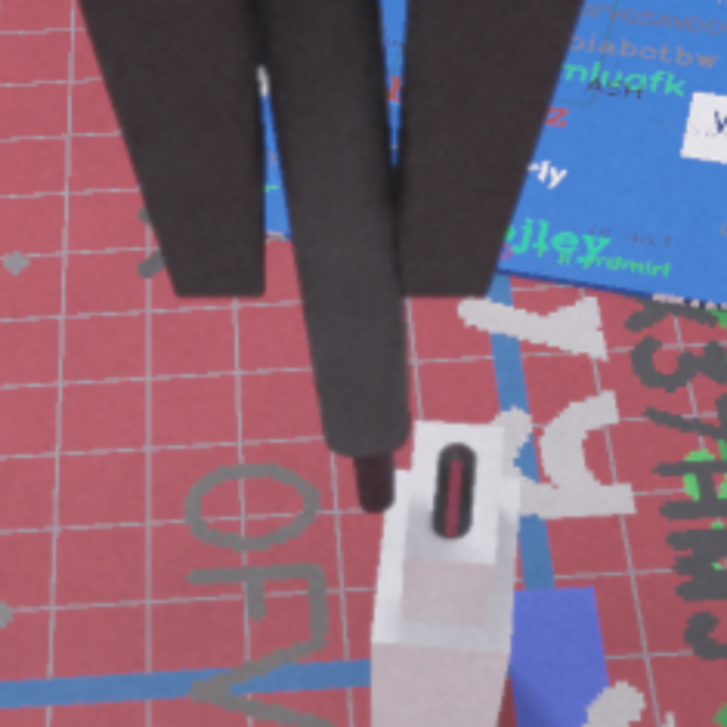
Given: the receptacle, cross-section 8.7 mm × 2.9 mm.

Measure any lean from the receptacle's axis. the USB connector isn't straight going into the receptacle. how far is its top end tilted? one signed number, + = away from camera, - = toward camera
+4.1°

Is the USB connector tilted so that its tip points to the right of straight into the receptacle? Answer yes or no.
yes

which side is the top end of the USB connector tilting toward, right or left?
left

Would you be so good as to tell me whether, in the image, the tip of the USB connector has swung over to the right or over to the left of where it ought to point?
It has swung 5.6° over to the right.

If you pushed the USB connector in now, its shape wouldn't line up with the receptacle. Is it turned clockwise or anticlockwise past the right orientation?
It's turned anticlockwise past it.

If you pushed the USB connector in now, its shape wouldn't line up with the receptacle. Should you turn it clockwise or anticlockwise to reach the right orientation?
Turn it clockwise.

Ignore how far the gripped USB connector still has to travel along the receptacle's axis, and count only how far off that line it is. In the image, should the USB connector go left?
No

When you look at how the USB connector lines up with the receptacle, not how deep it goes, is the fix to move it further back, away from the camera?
Yes
